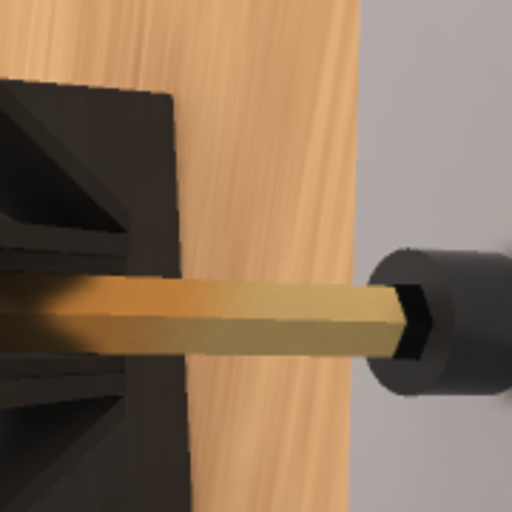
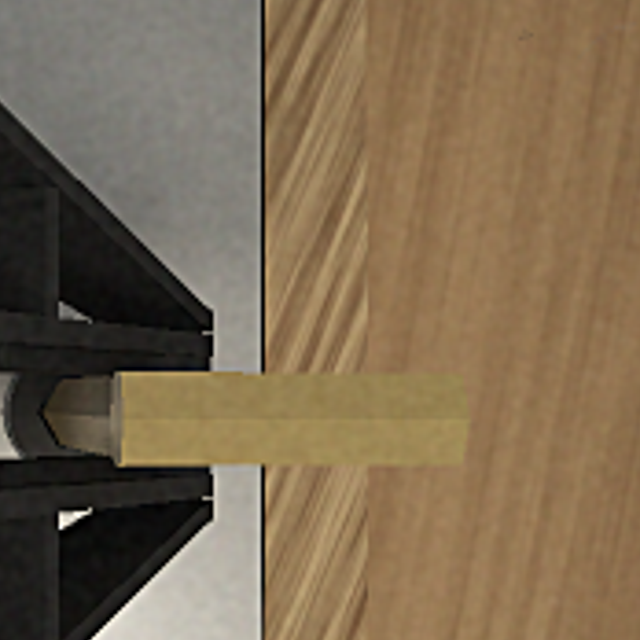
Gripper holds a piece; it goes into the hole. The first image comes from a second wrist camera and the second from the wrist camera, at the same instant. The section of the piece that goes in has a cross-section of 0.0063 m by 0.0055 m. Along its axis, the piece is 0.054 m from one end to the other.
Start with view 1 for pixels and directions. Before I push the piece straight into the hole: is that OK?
Yes. It's lined up and straight, so guide it straight in.

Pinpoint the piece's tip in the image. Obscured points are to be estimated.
[384, 321]

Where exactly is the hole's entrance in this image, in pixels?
[405, 322]

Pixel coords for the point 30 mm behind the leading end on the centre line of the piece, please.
[50, 313]

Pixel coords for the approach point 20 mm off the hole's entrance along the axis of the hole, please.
[195, 318]

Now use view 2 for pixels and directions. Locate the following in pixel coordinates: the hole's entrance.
[77, 412]

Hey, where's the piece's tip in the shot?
[79, 412]

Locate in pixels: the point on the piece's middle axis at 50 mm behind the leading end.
[168, 418]

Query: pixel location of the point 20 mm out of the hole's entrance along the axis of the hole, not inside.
[105, 412]

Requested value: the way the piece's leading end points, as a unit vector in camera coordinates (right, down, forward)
[-0.18, -0.01, 0.98]

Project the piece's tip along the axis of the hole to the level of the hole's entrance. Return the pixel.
[76, 412]

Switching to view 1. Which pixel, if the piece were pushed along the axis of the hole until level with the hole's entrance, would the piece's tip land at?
[406, 322]

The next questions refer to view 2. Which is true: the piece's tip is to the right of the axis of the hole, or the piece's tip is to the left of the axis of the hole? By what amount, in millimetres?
left, 0.1 mm
